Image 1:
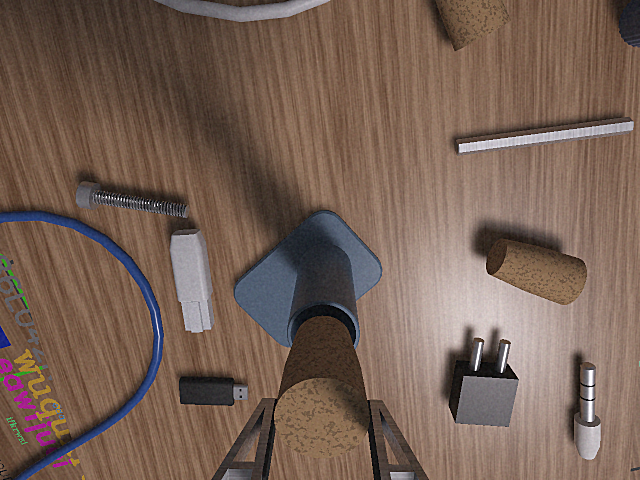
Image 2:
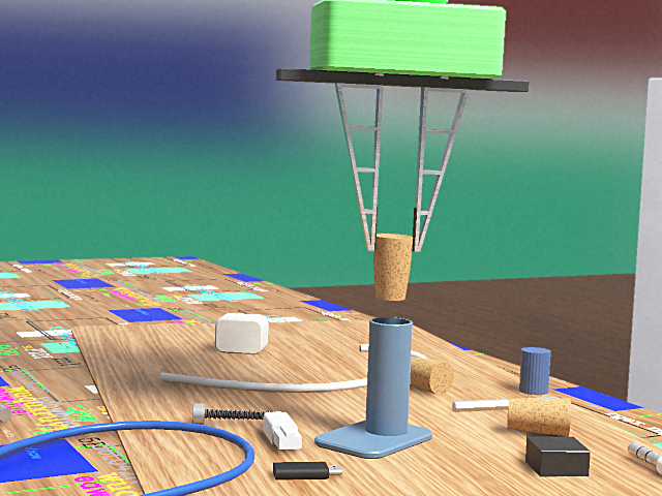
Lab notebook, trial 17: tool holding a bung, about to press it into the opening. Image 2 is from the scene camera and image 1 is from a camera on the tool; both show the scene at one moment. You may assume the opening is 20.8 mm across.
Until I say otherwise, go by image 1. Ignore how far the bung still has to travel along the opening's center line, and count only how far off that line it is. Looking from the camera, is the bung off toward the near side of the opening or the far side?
Near side
